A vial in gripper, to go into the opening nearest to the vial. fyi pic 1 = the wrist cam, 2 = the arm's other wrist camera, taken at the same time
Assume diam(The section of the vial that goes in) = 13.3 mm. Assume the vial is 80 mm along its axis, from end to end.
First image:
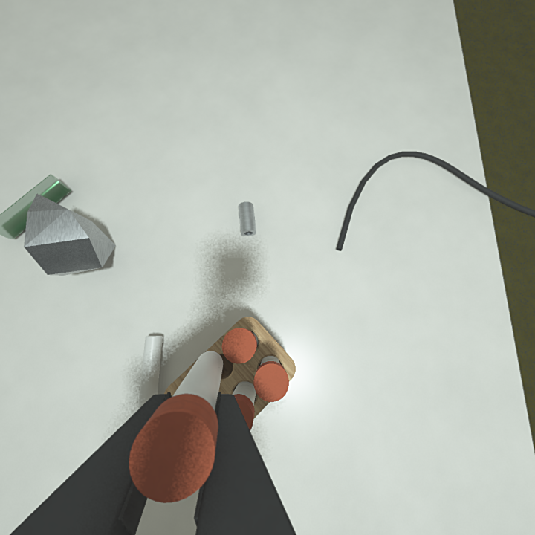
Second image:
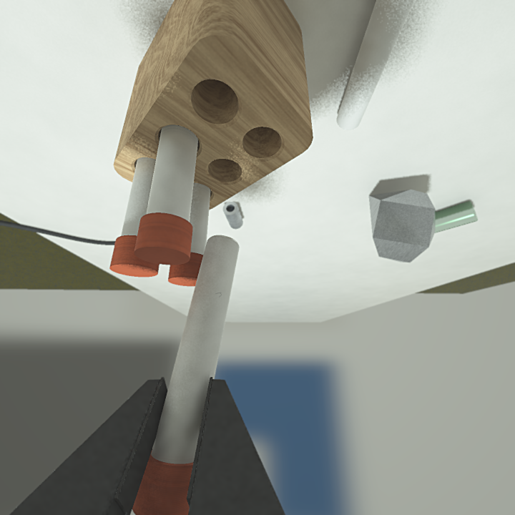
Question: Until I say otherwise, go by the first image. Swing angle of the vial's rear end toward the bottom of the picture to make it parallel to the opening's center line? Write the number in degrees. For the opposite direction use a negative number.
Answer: -5
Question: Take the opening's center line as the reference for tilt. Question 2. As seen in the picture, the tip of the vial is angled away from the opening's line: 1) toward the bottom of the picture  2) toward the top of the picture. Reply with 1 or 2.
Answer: 2
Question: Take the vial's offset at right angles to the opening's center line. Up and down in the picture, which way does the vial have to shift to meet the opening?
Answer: Down
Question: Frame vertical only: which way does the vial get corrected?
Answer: Toward the bottom
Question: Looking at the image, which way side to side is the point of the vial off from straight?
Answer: Left
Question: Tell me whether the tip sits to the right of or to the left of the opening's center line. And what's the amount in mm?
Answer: 0 mm
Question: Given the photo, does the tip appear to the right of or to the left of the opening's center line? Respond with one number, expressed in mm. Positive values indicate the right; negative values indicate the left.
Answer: 0
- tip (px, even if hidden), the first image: (209, 364)
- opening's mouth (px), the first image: (221, 366)
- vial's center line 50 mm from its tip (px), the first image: (195, 399)
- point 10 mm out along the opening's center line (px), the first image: (217, 369)
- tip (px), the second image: (223, 242)
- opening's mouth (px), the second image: (224, 172)
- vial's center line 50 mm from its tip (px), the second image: (192, 378)
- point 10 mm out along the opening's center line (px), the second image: (223, 192)
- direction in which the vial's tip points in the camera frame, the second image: [0.14, -0.89, 0.43]
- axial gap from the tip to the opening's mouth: 31 mm
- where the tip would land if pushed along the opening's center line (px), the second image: (226, 180)
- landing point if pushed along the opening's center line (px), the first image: (221, 358)
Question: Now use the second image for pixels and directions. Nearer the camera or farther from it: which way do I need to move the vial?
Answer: Nearer the camera.
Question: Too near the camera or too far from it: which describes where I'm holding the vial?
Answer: Too far from it.
